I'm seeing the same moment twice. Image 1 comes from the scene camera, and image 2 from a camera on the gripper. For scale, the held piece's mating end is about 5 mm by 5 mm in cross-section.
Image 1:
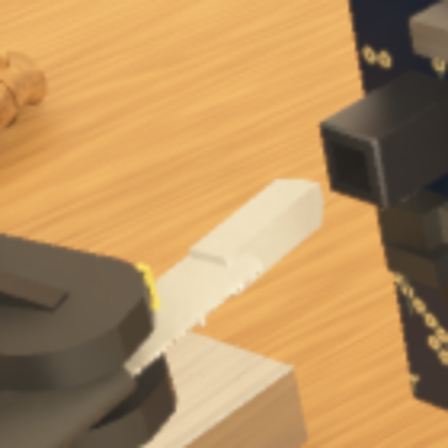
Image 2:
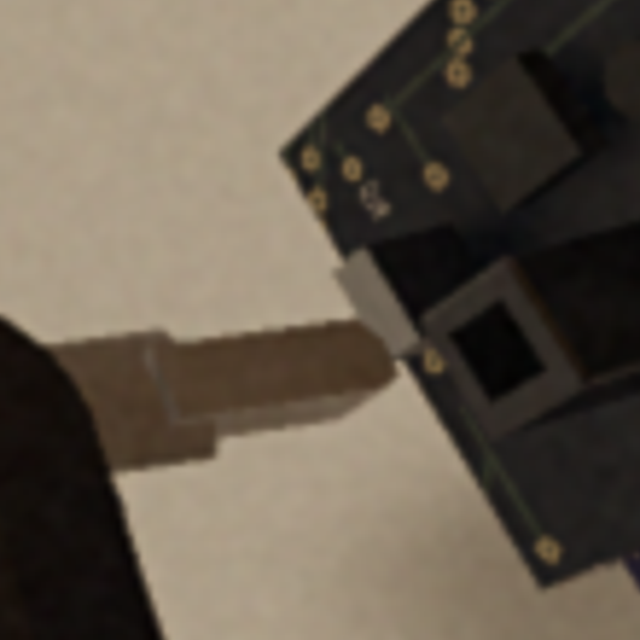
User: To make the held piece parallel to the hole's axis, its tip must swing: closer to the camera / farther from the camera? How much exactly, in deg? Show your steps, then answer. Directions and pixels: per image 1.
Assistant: If it were straight, the held piece would be seen about 55° from end-on
It's seen about 53° from end-on
Its back end leans 55 - 53 = 2° closer to the camera, so its tip points farther from the camera
Answer: 2 degrees closer

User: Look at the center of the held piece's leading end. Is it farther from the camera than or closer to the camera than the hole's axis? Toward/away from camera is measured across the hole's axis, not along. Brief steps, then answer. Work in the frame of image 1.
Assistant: Image 1: tip at (313, 191), hole at (351, 167)
Image 2: tip at (378, 365), hole at (496, 351)
Let g be the gap along the axis, d the offset away from image 1's camera, and s the offset downward in image 1
s ≈ 0.1 mm
In image 1 it looks 5.0 mm out along the axis: 0.81 g + 0.58 d = 5.0
In image 2 it looks 6.3 mm out along the axis: 0.72 g - 0.51 d - 0.46 s = 6.3
Solving: g = 7.5 mm, d = -1.9 mm
Answer: closer

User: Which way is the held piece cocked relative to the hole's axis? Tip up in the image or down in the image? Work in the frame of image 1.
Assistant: up

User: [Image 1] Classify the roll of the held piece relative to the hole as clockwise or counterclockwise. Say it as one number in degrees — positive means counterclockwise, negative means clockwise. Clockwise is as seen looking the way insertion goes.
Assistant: 1
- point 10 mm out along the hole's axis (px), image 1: (288, 204)
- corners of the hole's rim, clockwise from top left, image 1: (330, 140), (364, 152), (371, 193), (338, 181)
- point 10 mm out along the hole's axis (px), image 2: (368, 389)
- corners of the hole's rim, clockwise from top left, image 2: (447, 334), (501, 296), (548, 369), (490, 404)
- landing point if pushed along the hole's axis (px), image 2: (472, 337)
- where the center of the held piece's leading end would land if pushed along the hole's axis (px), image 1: (359, 162)

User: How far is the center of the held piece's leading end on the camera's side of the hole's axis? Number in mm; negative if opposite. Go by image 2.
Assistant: -1.3

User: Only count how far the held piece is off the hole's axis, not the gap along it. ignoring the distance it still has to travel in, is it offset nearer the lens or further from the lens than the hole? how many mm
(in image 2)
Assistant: further from the lens, 1.3 mm

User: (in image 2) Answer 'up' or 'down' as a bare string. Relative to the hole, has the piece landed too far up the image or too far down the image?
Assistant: up

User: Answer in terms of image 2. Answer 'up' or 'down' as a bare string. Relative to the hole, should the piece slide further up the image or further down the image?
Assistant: down

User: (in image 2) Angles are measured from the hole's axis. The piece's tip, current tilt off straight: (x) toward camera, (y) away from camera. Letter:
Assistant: y
